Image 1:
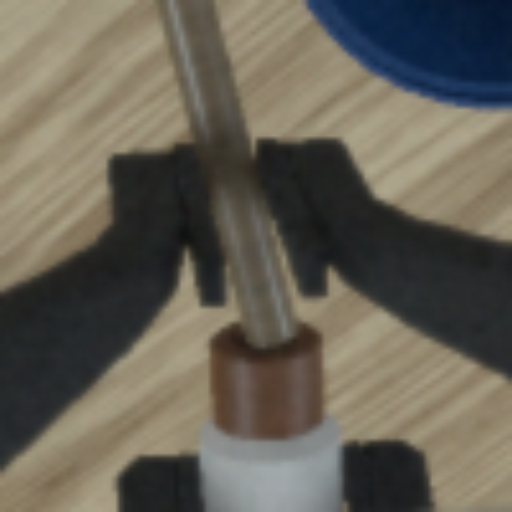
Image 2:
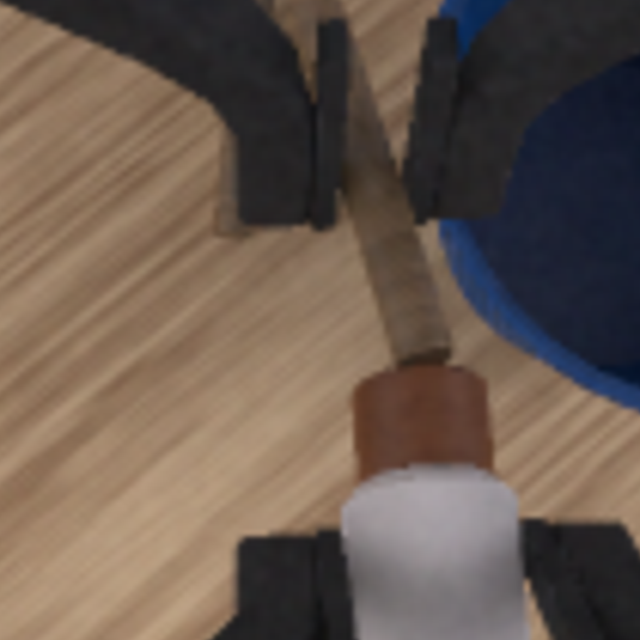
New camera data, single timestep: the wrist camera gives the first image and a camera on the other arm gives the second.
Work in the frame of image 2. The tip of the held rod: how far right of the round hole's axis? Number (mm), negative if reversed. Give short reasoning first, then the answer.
Tip at (425, 360), round hole at (418, 387)
Gap along the axis ≈ 1.1 mm
Pushed straight in, it lands at (427, 373)
Its miss has a component of 9.4 px right
Scale that way ≈ 12.43 px/mm
Offset = 9.4 / 12.43 = 0.8 mm
Final answer: 0.8
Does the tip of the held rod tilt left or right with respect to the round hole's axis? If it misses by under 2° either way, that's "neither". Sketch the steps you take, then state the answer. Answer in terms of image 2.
Tip at (425, 360)
30 mm back along its center line: (328, 50)
If it were straight, that would be at (396, 39)
The difference has a component of 69.1 px left
At about 11.6 px/mm, that's 69.1 / 11.6 = 6.0 mm
Its rear end leans asin(6.0 / 30) = 12° that way, so its tip points right
Final answer: Right
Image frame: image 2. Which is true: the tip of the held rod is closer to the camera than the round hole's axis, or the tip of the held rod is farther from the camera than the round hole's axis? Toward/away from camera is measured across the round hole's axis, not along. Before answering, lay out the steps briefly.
Image 2: tip at (425, 360), round hole at (418, 387)
Image 1: tip at (273, 336), round hole at (265, 336)
Let g be the gap along the axis, d the offset away from image 2's camera, and s the offset to the right in image 2
s ≈ 0.8 mm
In image 2 it looks 2.1 mm out along the axis: 0.93 g - 0.36 d = 2.1
In image 1 it looks 0.0 mm out along the axis: 0.93 g + 0.37 d = 0.0
Solving: g = 1.1 mm, d = -2.9 mm
Final answer: Closer
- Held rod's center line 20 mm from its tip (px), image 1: (221, 138)
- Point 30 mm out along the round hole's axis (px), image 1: (251, 30)
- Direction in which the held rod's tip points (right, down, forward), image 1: [0.25, 0.94, 0.22]
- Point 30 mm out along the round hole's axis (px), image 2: (390, 68)
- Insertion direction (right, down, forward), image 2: [0.05, 0.95, -0.30]
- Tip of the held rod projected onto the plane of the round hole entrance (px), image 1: (273, 347)
